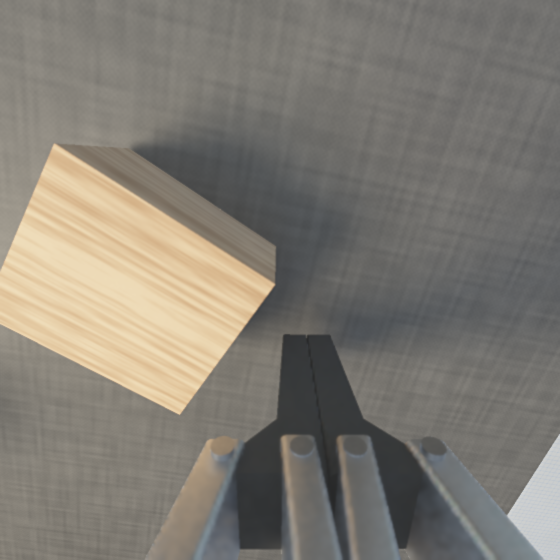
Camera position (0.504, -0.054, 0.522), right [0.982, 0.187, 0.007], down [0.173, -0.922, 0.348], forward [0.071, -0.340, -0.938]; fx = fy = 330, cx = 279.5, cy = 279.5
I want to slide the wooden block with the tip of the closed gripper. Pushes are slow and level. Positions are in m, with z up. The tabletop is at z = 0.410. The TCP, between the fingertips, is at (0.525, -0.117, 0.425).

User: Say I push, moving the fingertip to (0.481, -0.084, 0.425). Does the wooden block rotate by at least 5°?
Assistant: Yes.

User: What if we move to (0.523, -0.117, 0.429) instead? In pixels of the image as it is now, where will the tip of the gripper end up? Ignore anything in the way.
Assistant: (299, 367)
